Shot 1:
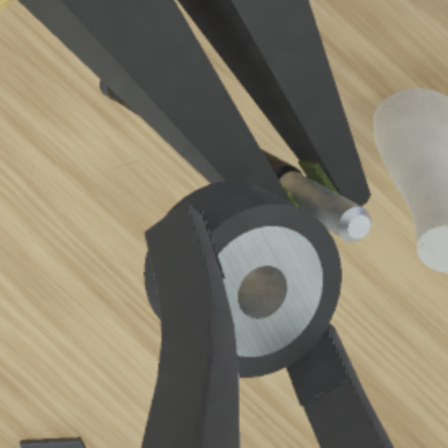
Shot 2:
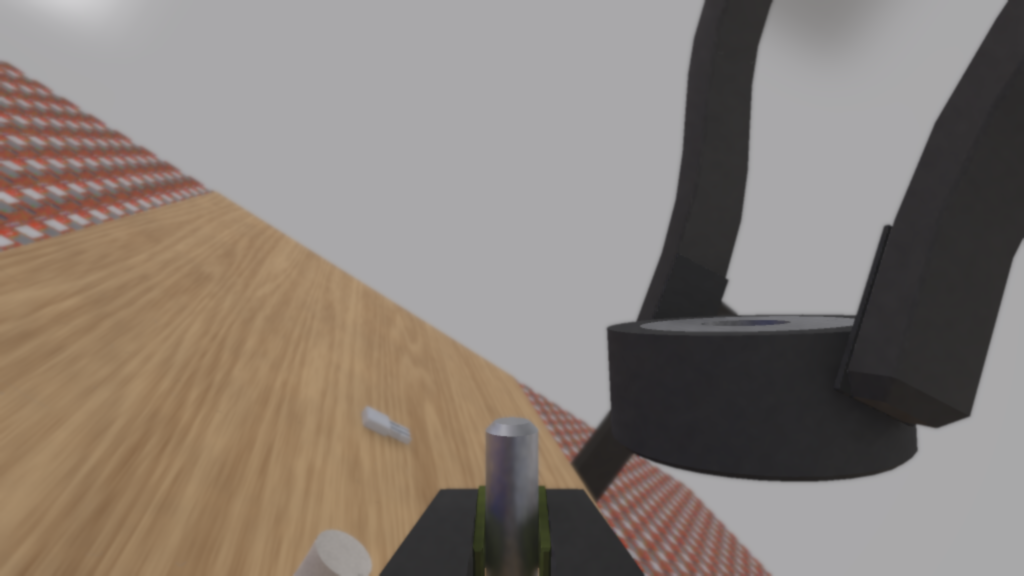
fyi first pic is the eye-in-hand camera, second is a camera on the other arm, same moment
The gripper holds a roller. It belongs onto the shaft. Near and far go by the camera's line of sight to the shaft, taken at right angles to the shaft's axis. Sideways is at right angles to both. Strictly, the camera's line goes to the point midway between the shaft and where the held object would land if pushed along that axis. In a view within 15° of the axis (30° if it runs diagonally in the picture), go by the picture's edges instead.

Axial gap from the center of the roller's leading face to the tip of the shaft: 1 mm
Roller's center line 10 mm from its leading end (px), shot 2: (746, 359)
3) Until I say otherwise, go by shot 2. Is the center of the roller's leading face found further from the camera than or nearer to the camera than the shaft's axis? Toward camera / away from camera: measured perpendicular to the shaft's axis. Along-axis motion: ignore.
Nearer
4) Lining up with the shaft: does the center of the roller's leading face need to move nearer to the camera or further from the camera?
Further
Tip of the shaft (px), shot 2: (511, 420)
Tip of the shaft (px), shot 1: (359, 227)
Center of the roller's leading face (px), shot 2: (750, 437)
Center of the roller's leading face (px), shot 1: (218, 260)
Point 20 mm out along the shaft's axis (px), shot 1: (432, 269)
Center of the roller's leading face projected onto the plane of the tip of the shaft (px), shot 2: (750, 444)
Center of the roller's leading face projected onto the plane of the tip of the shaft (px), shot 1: (216, 258)
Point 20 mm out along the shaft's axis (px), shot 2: (511, 290)
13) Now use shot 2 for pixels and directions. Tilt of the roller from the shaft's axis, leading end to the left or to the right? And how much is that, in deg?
Right, 2.6 degrees
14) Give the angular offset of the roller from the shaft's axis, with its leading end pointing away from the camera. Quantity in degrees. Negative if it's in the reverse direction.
+1.3
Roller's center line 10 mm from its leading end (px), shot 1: (247, 281)
